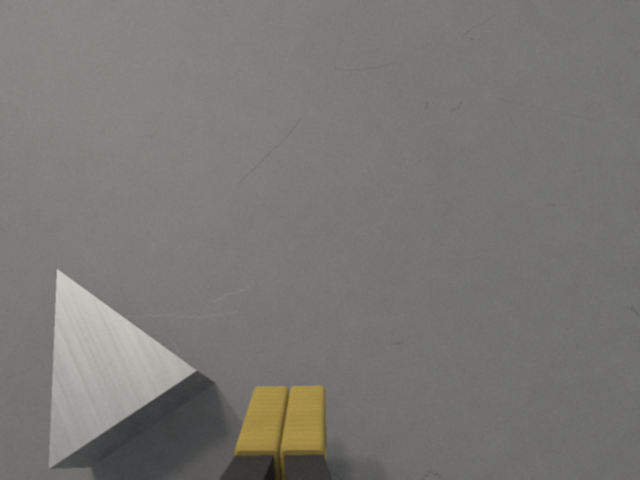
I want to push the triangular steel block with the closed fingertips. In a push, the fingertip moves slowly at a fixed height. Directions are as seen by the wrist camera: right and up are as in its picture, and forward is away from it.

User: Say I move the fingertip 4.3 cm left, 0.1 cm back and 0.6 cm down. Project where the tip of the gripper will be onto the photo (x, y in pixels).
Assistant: (106, 437)

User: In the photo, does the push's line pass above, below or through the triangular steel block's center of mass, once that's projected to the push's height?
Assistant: Below it

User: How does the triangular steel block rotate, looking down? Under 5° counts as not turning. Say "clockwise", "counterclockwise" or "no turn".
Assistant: clockwise

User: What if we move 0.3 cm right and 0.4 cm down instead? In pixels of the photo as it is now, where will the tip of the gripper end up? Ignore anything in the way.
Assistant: (305, 425)
